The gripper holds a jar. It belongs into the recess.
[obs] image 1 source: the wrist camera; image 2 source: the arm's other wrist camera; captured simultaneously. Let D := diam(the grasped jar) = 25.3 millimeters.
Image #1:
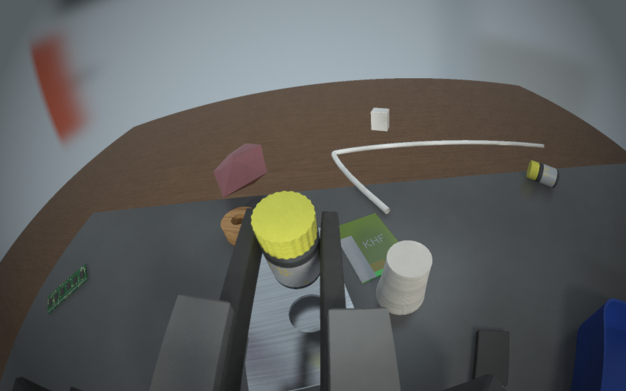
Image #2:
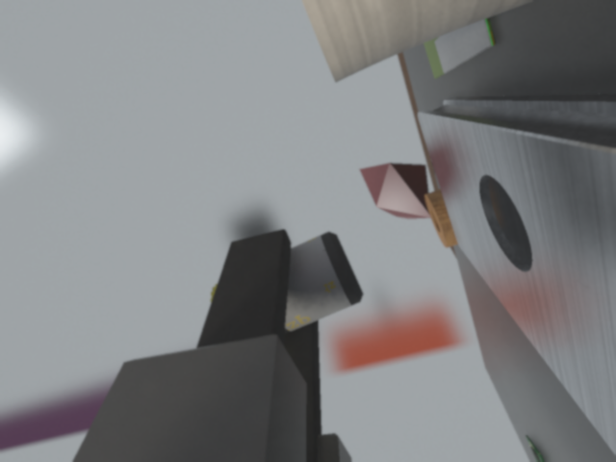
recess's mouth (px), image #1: (310, 312)
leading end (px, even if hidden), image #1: (297, 267)
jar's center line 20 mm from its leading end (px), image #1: (292, 248)
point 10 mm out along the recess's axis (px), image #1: (307, 305)
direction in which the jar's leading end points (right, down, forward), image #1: [0.07, 0.67, 0.74]
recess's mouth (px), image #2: (502, 222)
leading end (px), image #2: (350, 263)
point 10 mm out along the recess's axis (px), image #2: (464, 235)
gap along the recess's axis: 44 mm
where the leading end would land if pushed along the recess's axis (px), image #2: (494, 214)
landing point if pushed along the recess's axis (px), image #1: (309, 306)
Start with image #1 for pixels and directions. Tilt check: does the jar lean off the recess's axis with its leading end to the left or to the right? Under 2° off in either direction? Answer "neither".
neither
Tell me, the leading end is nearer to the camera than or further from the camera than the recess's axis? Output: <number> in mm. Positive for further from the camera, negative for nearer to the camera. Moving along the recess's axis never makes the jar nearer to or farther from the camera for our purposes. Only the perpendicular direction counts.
5
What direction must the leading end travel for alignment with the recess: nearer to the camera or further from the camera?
nearer
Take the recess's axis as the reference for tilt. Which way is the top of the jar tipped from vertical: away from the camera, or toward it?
toward
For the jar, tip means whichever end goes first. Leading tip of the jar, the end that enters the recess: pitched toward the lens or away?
Away
